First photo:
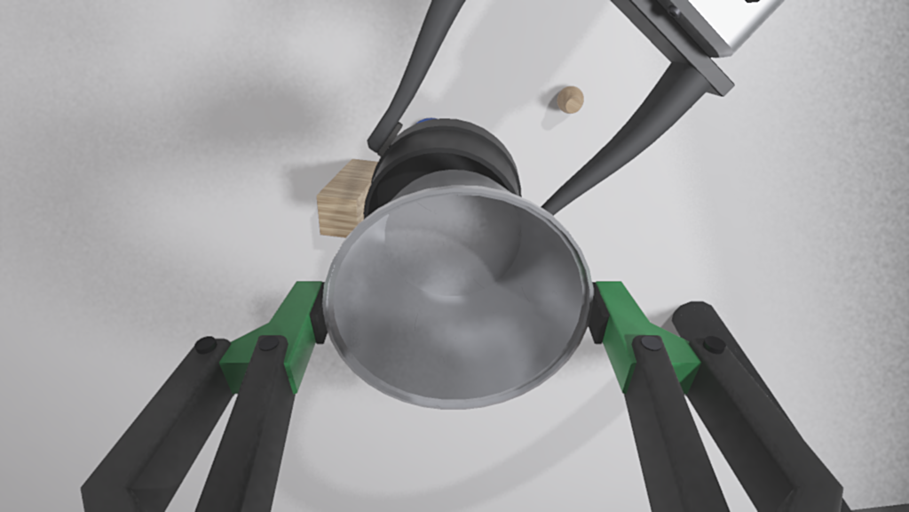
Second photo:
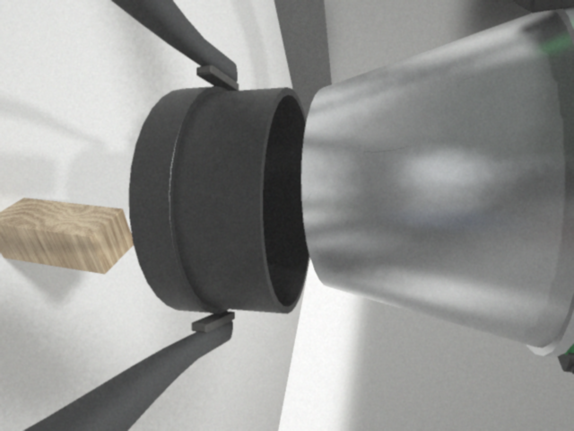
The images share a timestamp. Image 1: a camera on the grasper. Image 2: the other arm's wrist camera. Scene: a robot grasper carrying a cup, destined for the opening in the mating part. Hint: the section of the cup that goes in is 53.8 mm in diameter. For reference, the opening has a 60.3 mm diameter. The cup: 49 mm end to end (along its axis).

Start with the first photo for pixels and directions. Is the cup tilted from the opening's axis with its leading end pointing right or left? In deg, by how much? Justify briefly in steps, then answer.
Leading end at (453, 238)
30 mm back along its center line: (456, 280)
If it were straight, that would be at (448, 286)
The difference has a component of 7.0 px right
At about 3.1 px/mm, that's 7.0 / 3.1 = 2.3 mm
Its rear end leans asin(2.3 / 30) = 4° that way, so its leading end points left
Answer: left, 4 degrees
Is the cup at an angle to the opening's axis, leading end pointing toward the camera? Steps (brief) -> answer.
Leading end at (453, 238)
30 mm back along its center line: (456, 280)
If it were straight, that would be at (448, 286)
The difference has a component of 6.8 px toward the camera
At about 2.47 px/mm, that's 6.8 / 2.47 = 2.8 mm
Its rear end leans asin(2.8 / 30) = 5° that way, so its leading end points away from the camera
Answer: no
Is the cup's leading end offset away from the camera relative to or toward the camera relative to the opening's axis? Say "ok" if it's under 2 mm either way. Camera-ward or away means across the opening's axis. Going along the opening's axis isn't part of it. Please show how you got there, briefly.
The first photo: leading end at (453, 238), opening at (442, 224)
The second photo: leading end at (332, 188), opening at (294, 201)
Let g be the gap along the axis, d the offset away from the first photo's camera, and s the offset to the right in the first photo
s ≈ 4.9 mm
In the first photo it looks 4.6 mm out along the axis: 0.5 g + 0.87 d - 0.02 s = 4.6
In the second photo it looks 10.6 mm out along the axis: 0.97 g + 0.2 d - 0.11 s = 10.6
Solving: g = 11.8 mm, d = -1.4 mm
Answer: ok
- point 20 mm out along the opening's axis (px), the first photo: (438, 251)
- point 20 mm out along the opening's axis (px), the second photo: (363, 202)
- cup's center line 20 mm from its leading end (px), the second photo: (407, 186)
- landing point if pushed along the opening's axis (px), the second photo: (291, 188)
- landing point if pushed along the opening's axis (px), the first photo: (454, 223)
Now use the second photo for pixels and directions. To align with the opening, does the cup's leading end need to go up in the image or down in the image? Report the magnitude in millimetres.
down, 3.8 mm
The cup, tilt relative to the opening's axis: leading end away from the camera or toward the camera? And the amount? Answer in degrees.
away, 7 degrees
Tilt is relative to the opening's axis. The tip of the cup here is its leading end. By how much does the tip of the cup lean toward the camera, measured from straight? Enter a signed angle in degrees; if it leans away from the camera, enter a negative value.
-7°
